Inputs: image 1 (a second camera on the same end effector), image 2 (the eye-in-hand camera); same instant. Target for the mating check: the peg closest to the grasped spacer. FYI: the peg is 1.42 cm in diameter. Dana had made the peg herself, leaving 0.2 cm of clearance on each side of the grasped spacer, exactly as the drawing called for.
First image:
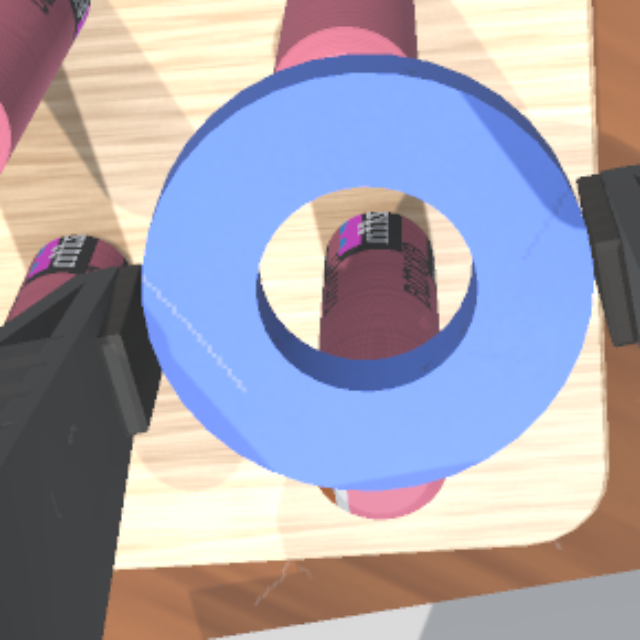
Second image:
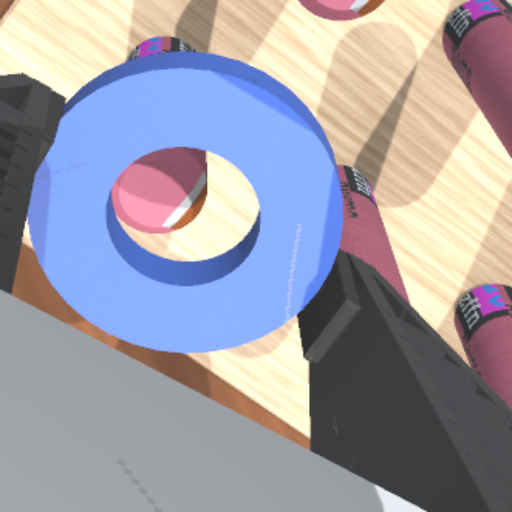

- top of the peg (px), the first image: (344, 106)
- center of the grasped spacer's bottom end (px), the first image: (365, 263)
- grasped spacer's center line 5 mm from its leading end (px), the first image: (366, 285)
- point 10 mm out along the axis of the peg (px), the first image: (342, 143)
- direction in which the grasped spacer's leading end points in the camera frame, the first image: [0.04, -0.35, 0.94]
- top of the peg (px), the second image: (156, 193)
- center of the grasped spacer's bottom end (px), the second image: (185, 195)
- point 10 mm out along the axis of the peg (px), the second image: (153, 225)
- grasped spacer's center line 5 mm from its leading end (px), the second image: (183, 213)
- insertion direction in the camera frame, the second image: [0.06, -0.39, 0.92]
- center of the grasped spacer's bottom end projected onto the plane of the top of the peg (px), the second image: (186, 143)
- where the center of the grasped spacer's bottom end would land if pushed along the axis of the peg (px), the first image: (366, 189)
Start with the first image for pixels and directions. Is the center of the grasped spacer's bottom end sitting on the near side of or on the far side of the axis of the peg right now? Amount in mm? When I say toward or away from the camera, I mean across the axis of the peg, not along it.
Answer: 8.2 mm to the far side
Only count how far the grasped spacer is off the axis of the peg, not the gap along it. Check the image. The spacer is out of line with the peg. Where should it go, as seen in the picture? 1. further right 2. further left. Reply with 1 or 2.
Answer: 2
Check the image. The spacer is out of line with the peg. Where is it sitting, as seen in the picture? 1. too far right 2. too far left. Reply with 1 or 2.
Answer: 1
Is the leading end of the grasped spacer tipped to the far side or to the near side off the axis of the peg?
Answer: far side
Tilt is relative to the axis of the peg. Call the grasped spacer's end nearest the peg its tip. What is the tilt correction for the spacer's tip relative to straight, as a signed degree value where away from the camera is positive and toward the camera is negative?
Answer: -3°
